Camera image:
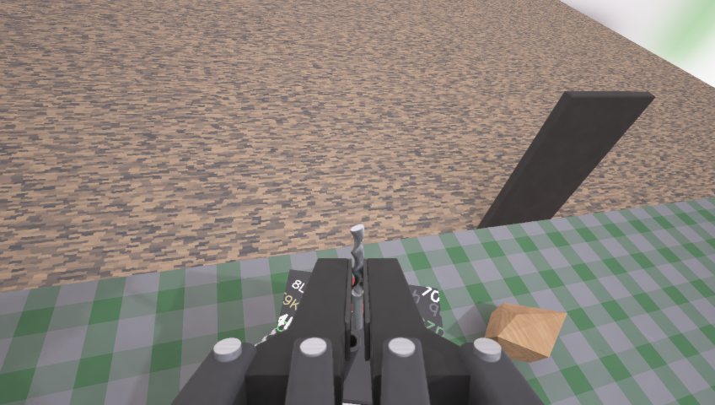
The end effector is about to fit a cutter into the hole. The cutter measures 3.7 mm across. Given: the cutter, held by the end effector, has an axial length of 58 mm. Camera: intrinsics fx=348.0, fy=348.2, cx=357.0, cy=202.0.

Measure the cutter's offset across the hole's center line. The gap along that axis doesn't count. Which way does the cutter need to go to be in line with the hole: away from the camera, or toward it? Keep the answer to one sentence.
It needs to go toward the camera.
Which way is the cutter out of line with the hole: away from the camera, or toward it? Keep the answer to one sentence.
It is out of line away from the camera.
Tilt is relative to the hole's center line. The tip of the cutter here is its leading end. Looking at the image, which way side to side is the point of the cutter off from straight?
Right
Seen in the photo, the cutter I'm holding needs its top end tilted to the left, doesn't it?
No
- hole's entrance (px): x=350, y=340
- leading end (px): x=357, y=326
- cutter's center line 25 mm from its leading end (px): x=357, y=292
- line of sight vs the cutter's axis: 24.2°
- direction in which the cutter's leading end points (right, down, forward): [0.00, 0.69, 0.72]
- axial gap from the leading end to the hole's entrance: 9 mm
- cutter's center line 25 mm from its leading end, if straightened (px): x=369, y=292
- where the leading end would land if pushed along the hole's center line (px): x=353, y=335
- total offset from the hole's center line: 2 mm
